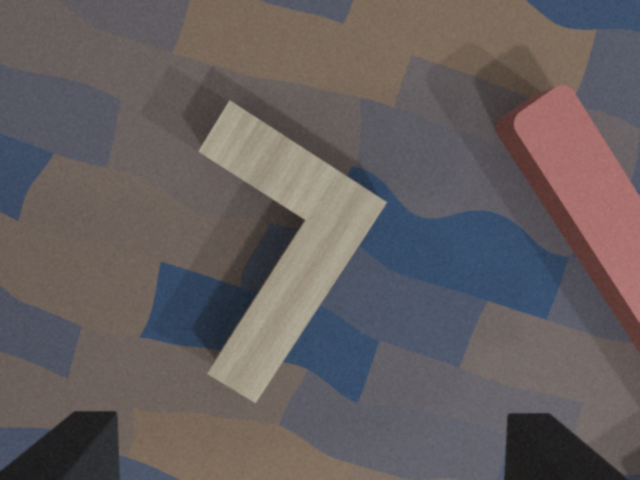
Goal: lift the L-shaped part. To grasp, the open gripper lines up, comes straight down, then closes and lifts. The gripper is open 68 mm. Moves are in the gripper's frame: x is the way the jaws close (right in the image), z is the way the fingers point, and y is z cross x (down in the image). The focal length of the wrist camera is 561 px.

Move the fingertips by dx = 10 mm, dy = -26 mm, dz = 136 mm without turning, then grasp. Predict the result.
The fingers miss it, and close on air.

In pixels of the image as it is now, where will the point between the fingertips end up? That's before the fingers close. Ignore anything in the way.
(338, 238)

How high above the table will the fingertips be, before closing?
23 mm

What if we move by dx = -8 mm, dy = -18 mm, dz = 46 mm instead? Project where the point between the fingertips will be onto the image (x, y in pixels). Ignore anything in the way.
(281, 310)

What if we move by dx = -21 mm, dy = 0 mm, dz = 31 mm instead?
(222, 401)

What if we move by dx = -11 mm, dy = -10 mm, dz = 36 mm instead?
(268, 351)
